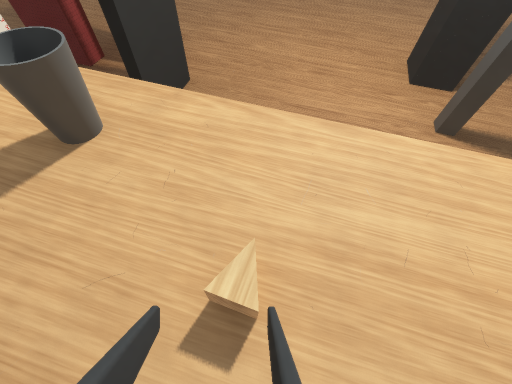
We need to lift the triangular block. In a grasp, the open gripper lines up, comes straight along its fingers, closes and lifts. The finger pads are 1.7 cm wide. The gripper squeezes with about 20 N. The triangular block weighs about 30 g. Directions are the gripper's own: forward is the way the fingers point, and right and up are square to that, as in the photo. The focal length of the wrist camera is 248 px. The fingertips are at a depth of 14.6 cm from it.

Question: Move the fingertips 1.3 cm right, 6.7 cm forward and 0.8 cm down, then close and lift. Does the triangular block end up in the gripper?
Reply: Yes

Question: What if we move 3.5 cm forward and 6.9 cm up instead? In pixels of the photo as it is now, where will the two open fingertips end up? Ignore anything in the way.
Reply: (176, 194) and (266, 196)

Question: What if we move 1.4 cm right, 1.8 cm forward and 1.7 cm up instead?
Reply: (190, 276) and (286, 277)
